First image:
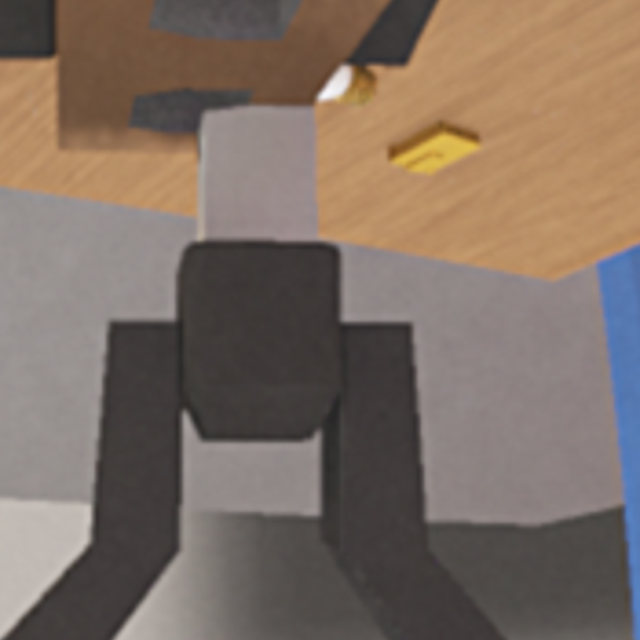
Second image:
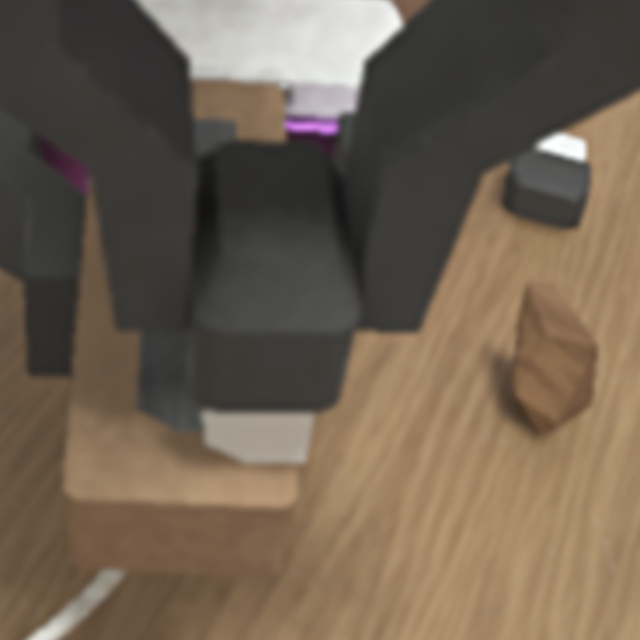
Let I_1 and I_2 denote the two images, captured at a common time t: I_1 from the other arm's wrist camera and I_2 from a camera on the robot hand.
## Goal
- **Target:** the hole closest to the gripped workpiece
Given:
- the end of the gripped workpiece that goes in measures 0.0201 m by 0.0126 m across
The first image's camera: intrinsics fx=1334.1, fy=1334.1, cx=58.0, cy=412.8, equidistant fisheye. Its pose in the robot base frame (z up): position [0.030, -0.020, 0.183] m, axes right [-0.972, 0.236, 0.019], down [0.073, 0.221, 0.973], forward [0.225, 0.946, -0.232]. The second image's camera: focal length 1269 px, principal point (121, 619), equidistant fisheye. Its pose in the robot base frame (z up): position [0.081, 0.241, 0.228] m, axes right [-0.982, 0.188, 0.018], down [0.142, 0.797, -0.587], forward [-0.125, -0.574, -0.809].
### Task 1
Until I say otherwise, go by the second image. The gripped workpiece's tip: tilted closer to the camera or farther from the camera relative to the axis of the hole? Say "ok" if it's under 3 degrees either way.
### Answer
ok

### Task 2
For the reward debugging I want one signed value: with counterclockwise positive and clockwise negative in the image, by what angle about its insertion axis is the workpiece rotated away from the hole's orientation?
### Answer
3°

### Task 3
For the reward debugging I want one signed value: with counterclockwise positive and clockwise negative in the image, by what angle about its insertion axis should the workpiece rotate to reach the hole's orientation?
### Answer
-3°

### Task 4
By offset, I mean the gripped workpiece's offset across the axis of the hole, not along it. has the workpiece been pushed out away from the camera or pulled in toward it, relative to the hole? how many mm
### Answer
pulled in toward the camera, 4 mm

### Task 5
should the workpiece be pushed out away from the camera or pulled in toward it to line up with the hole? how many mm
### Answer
pushed out away from the camera, 4 mm
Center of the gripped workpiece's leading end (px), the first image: (252, 125)
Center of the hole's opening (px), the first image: (187, 112)
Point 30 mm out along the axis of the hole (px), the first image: (190, 368)
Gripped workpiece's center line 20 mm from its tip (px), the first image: (254, 289)
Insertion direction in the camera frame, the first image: [0.00, -1.00, 0.03]
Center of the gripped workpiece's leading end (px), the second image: (251, 398)
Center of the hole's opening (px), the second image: (187, 366)
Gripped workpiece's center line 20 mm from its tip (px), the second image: (262, 303)
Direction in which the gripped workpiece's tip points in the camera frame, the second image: [0.02, 0.41, 0.91]
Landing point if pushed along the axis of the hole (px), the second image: (251, 399)
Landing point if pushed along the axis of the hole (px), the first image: (252, 124)

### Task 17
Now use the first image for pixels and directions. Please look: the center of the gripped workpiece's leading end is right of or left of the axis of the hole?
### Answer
Right

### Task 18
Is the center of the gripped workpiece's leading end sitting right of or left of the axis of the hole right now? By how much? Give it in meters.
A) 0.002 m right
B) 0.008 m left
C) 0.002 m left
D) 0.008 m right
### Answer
D

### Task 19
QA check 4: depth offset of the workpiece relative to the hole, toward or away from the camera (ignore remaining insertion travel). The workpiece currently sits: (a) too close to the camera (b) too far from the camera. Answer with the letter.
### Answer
b
